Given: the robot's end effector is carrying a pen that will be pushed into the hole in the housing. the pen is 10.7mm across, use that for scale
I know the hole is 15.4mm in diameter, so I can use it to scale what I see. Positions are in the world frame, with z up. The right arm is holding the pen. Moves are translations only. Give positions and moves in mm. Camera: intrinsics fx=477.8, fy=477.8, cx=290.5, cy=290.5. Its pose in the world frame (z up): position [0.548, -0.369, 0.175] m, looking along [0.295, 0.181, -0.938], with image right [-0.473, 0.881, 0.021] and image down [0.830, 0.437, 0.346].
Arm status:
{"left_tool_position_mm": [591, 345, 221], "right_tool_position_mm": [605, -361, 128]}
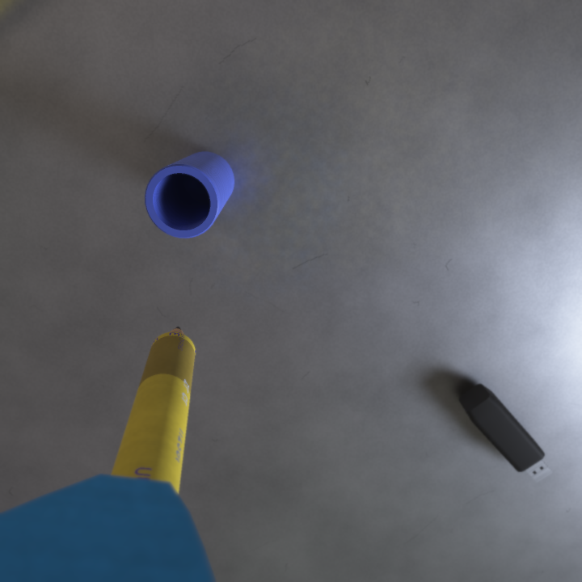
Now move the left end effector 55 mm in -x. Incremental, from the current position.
[-55, 0, 0]

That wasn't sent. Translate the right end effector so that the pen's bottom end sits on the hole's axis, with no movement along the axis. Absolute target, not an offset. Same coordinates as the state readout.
[576, -375, 128]
